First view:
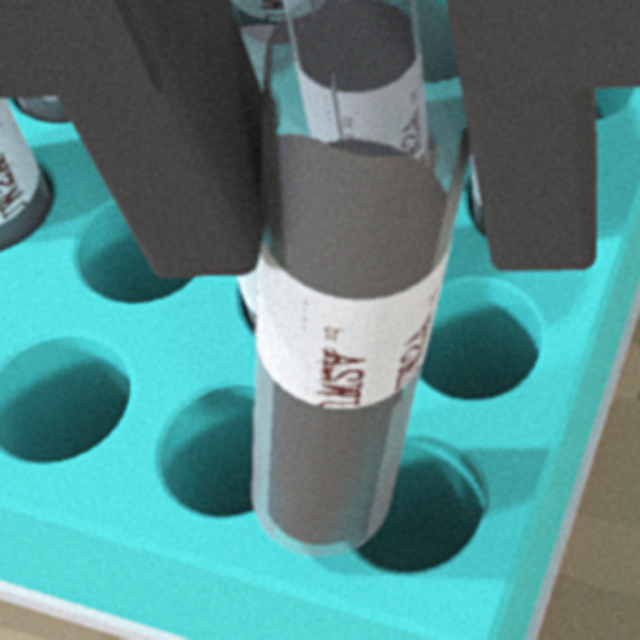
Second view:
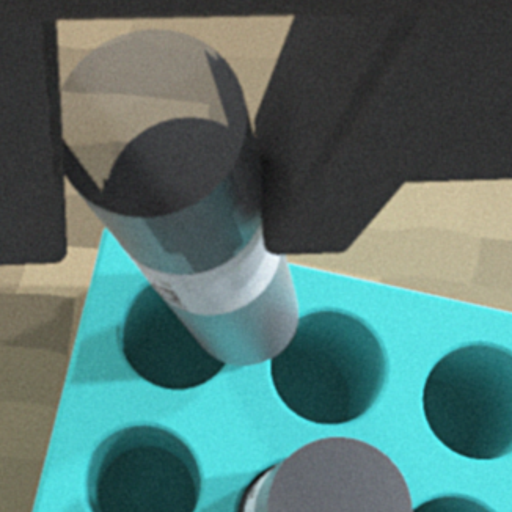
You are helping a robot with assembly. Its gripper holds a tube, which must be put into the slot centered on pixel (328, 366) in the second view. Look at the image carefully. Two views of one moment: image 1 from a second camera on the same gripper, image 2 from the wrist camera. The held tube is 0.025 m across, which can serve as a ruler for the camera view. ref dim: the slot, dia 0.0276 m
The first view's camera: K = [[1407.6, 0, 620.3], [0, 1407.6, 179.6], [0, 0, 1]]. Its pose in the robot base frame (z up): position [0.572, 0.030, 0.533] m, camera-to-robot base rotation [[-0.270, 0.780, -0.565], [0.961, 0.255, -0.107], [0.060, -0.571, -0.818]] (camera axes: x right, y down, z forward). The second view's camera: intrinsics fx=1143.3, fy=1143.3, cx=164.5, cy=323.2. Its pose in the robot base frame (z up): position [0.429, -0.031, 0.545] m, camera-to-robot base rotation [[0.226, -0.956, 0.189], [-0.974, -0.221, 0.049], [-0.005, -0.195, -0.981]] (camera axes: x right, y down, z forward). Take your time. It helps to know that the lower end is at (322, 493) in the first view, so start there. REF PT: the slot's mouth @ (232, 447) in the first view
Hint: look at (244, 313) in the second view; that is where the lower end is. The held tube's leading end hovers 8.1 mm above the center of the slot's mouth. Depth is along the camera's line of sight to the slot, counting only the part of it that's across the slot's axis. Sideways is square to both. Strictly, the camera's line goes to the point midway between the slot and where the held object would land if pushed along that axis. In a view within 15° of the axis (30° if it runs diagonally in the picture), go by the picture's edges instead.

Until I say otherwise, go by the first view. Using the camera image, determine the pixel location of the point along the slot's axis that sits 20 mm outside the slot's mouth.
(214, 401)

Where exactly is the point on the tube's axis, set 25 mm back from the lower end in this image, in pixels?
(329, 436)

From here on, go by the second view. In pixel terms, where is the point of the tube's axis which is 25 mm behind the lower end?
(233, 290)

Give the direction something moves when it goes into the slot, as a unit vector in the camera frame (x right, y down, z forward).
[0.01, 0.20, 0.98]

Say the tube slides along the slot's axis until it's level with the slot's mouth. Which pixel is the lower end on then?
(242, 320)

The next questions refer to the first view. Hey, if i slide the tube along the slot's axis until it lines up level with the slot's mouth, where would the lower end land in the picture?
(327, 509)

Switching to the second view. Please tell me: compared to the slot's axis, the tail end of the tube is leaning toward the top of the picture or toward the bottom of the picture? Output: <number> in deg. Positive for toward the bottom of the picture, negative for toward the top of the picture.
+1

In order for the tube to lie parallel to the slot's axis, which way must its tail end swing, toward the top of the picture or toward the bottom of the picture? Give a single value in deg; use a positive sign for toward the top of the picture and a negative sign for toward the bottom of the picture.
+1

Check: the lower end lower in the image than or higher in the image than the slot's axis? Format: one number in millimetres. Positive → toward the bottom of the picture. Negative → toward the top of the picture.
-11

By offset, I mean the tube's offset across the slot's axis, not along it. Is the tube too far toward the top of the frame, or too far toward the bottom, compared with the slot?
Too far toward the top

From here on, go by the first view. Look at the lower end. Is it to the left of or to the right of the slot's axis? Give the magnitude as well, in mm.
13 mm right

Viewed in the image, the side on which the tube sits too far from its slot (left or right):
Right
